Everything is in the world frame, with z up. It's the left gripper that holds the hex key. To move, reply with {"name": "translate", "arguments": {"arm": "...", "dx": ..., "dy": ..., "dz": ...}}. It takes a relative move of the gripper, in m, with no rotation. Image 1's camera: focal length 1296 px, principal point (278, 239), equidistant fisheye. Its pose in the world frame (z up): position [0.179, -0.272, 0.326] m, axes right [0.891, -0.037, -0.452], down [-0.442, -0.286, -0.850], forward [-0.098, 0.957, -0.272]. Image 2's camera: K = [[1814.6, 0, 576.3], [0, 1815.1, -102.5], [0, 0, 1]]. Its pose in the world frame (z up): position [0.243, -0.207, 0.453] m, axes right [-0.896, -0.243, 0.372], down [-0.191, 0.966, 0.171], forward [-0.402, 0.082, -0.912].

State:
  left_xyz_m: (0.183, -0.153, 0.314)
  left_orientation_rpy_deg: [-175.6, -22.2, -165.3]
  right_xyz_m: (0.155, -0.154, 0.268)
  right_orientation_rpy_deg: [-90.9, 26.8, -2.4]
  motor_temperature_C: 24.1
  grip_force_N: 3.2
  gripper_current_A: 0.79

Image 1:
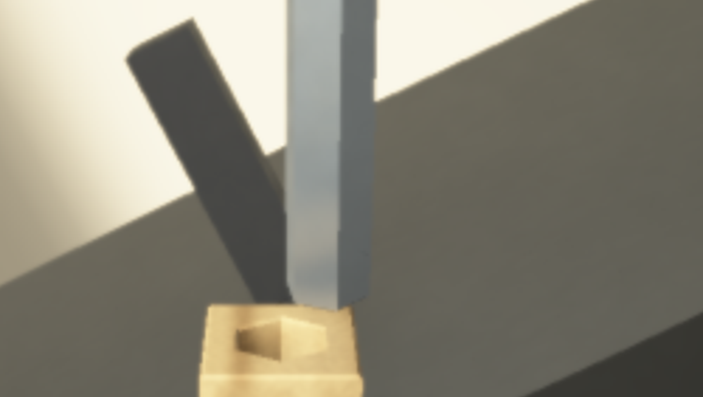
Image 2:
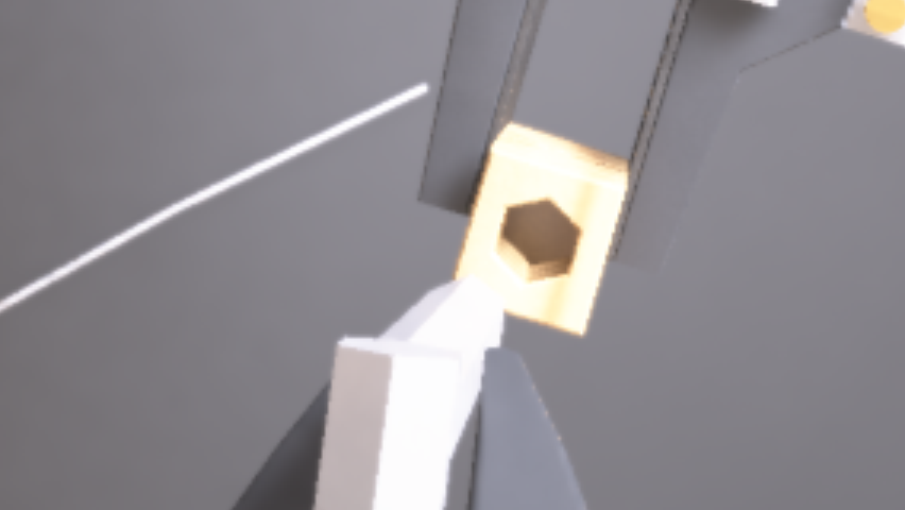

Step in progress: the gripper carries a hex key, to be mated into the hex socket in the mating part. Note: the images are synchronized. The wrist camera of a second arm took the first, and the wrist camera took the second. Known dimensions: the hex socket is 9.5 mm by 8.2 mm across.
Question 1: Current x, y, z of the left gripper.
(0.183, -0.153, 0.314)
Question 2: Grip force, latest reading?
3.2 N
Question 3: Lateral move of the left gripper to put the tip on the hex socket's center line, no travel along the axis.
{"name": "translate", "arguments": {"arm": "left", "dx": -0.005, "dy": -0.009, "dz": 0.002}}
